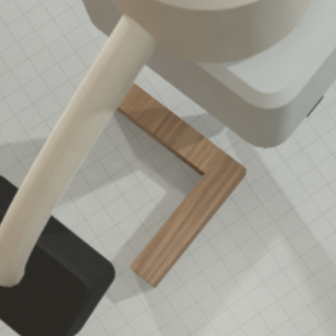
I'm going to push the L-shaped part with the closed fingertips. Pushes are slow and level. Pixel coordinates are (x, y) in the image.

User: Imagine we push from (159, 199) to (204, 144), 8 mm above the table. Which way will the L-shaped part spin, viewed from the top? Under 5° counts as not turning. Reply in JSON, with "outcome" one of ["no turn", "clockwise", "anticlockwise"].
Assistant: {"outcome": "no turn"}
